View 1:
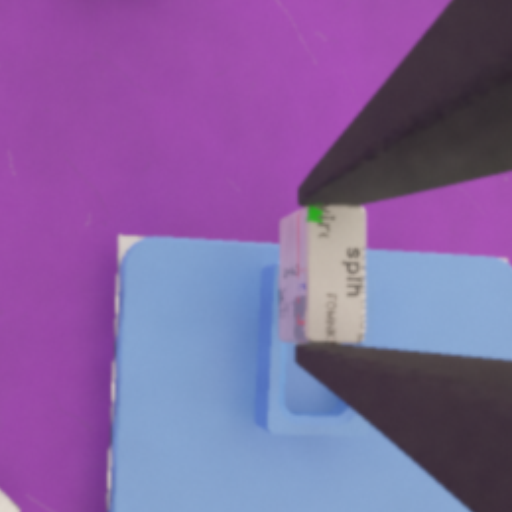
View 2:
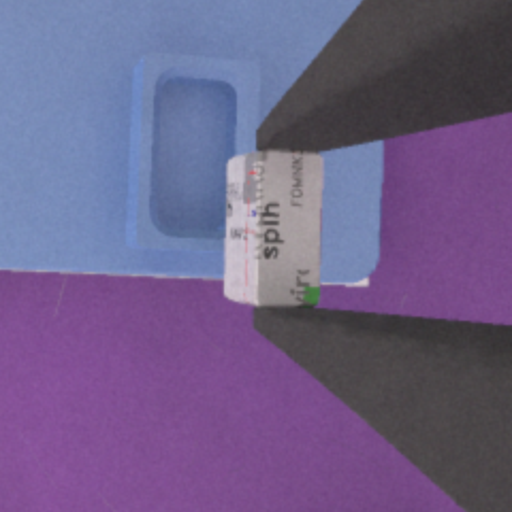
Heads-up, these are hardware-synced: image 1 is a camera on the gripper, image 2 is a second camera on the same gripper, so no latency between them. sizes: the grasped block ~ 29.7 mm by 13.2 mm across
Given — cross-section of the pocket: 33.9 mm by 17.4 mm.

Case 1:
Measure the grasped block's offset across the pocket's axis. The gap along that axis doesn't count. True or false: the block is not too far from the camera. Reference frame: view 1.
True

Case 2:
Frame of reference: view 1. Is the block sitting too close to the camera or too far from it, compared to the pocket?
Too close

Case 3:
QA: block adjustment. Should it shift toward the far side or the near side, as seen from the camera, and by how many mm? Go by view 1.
Far side, 9 mm

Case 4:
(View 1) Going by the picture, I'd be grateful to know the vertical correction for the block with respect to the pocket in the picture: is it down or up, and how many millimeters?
Down, 17 mm

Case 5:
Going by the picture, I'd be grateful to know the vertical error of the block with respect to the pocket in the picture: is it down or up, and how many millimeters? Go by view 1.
Up, 17 mm

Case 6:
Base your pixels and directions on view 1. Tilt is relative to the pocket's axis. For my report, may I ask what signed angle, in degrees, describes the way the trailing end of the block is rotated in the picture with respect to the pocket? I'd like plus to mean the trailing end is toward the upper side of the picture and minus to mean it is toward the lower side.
+2°

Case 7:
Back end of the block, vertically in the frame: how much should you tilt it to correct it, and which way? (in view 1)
2°, down
